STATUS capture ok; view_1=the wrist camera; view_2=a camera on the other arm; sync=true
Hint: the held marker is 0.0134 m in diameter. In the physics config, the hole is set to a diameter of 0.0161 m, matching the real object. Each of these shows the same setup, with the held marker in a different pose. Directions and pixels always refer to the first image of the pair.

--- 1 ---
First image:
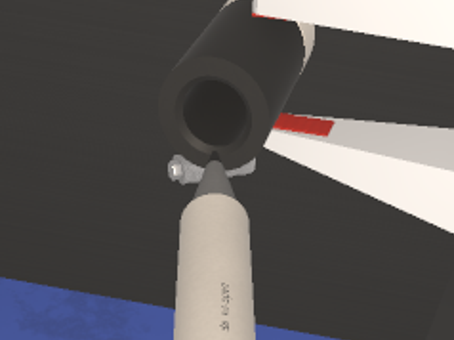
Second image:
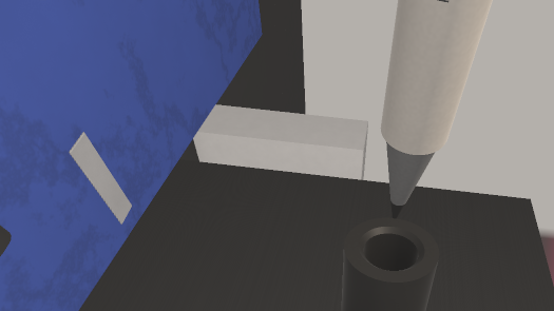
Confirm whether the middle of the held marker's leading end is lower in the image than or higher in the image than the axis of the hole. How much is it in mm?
Lower, 1 mm
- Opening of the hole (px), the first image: (212, 117)
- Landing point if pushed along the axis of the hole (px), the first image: (232, 123)

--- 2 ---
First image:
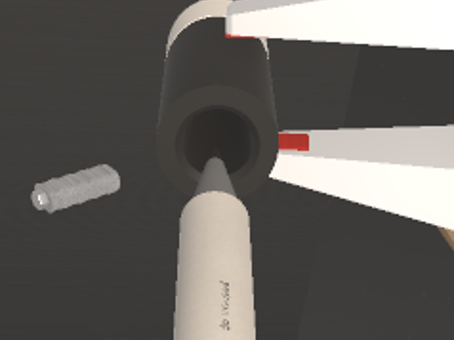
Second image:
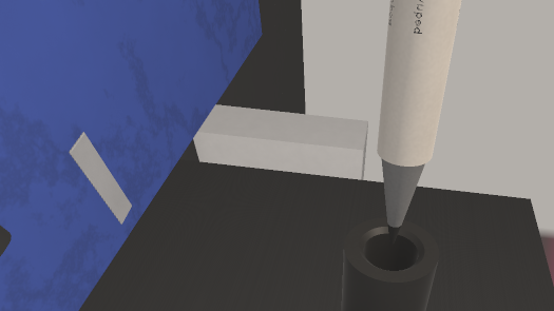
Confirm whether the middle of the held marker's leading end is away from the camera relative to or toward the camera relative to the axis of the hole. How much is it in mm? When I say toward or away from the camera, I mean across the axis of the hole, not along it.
0 mm
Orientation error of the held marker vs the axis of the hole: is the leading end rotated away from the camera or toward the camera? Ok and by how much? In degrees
0 deg
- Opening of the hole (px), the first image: (217, 147)
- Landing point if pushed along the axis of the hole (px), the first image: (214, 147)

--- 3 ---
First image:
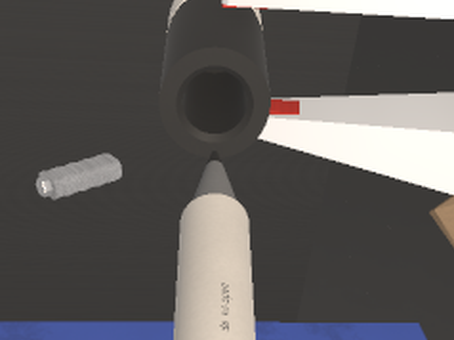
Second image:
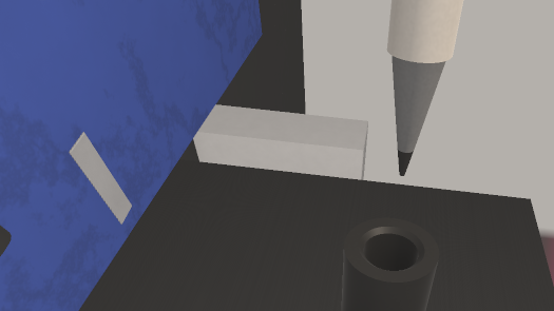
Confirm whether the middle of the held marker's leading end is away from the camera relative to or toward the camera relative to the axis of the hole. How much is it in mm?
0 mm
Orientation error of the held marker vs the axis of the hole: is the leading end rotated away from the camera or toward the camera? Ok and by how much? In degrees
0 deg
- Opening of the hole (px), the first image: (214, 105)
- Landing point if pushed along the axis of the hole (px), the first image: (214, 105)

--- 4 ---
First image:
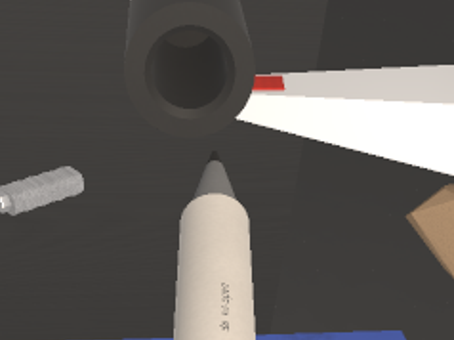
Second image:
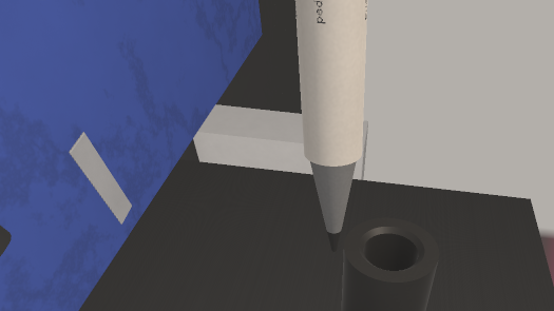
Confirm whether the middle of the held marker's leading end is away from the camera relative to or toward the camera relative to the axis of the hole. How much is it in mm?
Away, 17 mm
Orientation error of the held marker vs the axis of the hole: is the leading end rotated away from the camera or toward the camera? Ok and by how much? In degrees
Toward, 1 deg
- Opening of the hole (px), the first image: (190, 74)
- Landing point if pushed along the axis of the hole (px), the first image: (214, 148)

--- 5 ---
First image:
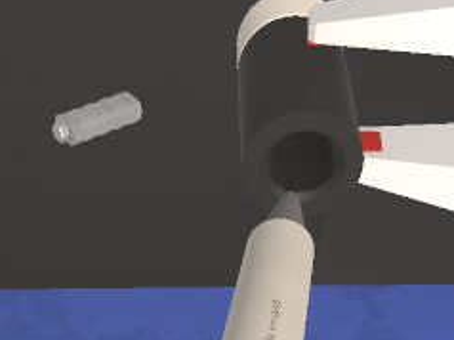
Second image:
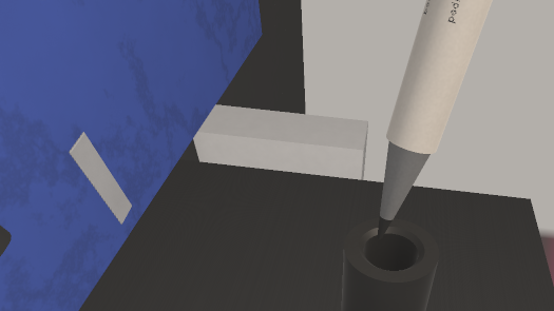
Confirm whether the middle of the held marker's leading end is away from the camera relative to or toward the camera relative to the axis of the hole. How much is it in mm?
Away, 3 mm
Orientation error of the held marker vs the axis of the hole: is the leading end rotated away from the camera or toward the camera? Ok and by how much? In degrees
Away, 13 deg
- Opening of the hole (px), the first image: (302, 167)
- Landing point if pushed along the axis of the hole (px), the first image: (292, 180)

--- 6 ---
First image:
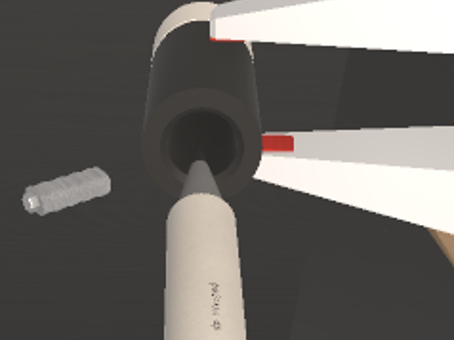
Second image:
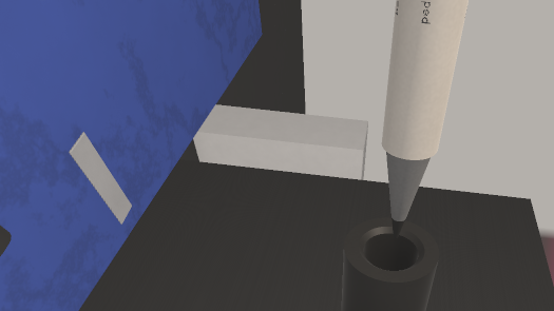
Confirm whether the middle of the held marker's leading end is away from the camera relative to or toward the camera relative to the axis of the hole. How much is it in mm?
Toward, 1 mm
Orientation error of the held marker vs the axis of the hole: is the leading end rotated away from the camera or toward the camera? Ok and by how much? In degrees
0 deg
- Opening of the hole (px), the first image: (202, 148)
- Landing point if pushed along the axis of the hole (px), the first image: (199, 145)
